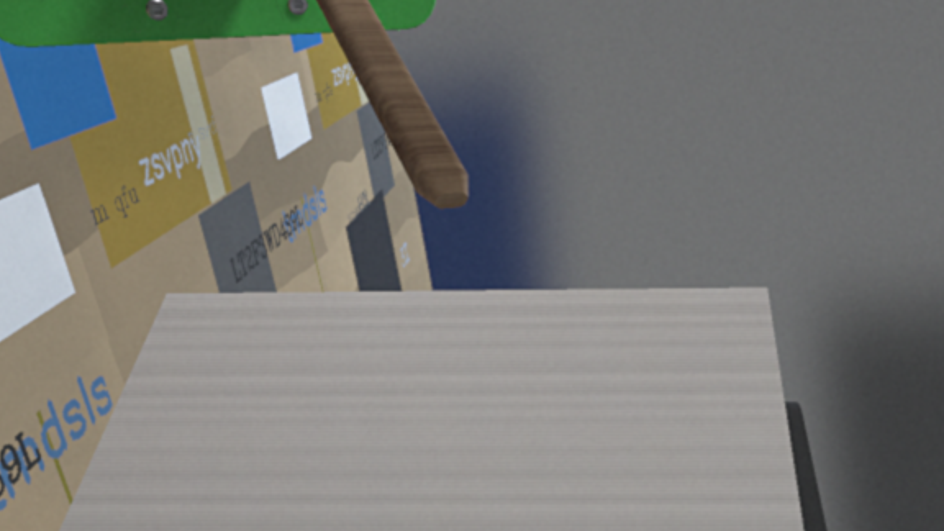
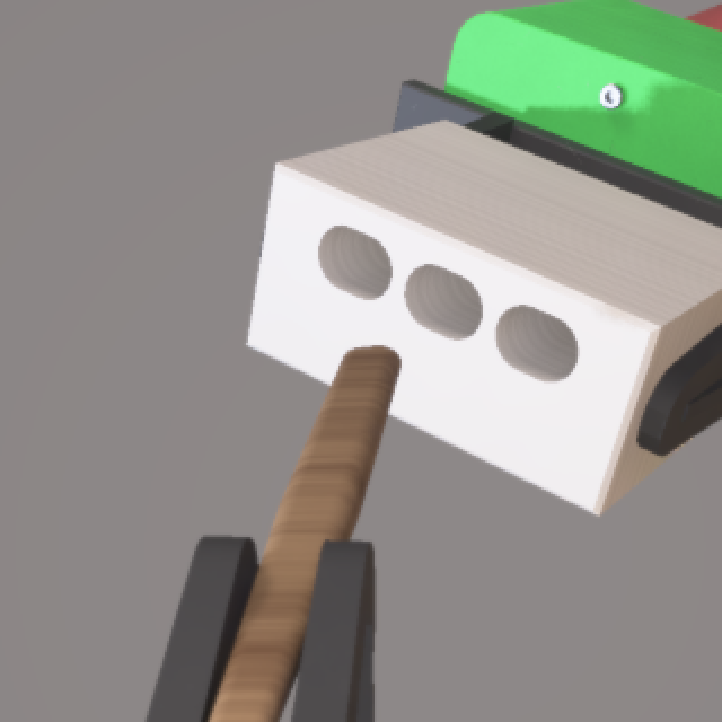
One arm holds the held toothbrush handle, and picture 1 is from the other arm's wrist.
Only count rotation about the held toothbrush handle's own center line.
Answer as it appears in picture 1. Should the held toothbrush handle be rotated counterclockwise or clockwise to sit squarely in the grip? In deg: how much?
Counterclockwise, 3.4°
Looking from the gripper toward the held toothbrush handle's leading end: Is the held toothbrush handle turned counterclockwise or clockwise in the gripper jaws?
Counterclockwise
